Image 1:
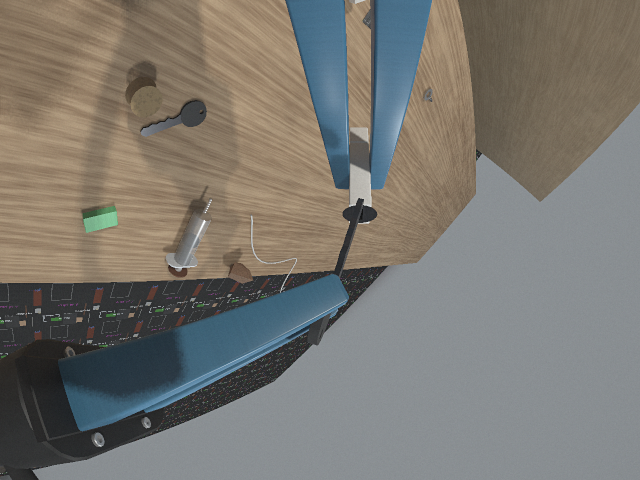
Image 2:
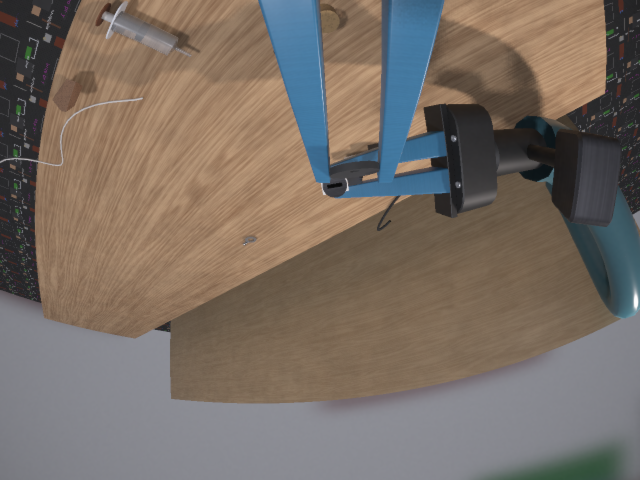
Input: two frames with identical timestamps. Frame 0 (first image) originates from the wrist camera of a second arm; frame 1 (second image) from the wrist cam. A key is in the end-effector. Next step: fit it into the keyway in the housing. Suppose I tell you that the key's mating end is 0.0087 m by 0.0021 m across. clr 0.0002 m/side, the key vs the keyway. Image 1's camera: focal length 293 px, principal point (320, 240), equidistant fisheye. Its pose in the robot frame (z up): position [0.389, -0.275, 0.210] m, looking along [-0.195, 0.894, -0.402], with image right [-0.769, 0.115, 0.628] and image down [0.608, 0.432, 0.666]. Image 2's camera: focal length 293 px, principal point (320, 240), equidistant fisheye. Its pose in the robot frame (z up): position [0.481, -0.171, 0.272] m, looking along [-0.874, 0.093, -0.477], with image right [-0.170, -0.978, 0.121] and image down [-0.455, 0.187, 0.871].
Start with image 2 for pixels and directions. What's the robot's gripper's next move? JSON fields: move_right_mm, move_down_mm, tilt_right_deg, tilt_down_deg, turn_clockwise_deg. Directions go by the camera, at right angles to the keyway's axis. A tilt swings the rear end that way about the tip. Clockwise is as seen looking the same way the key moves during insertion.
{"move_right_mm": -12.4, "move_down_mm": 2.1, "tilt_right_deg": 6, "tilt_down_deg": 15, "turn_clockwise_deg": -2}
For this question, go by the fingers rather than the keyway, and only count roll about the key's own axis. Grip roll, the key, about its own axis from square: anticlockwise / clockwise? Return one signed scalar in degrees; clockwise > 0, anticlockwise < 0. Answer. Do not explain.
-7
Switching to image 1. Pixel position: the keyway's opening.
(359, 214)
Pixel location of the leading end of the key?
(361, 200)
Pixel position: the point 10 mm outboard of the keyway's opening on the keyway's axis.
(359, 235)
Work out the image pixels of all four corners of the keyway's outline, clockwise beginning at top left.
(357, 208), (363, 208), (362, 219), (356, 219)
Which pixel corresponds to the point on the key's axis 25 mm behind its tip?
(341, 260)
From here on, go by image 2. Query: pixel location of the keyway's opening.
(334, 185)
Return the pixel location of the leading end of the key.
(356, 182)
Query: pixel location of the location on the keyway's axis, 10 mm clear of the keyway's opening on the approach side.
(335, 188)
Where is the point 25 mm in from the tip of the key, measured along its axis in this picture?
(355, 176)
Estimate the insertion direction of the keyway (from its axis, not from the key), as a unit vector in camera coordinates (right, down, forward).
[0.03, -0.33, 0.94]
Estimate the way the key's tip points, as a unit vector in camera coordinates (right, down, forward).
[0.14, -0.07, 0.99]
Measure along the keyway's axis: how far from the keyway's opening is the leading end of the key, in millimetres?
1.2 mm
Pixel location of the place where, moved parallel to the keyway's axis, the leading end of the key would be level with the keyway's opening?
(355, 182)
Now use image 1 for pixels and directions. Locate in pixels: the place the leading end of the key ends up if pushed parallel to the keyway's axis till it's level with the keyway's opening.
(361, 197)
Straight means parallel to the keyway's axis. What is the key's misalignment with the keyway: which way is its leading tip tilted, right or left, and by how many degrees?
Right, 16 degrees
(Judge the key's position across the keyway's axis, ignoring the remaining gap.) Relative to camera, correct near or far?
Far
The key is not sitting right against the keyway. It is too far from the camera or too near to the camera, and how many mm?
Too near to the camera, by 12.6 mm.
